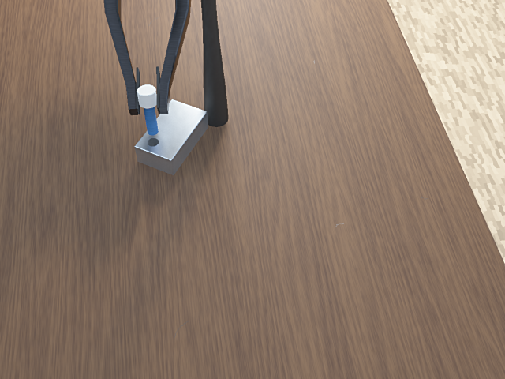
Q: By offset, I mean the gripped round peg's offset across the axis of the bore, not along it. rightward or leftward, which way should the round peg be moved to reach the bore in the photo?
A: leftward

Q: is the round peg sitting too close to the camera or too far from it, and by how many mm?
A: too far from the camera, 8.5 mm

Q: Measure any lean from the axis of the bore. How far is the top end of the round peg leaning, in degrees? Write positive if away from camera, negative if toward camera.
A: +7°

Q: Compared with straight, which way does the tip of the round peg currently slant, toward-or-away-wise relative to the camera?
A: Toward the camera
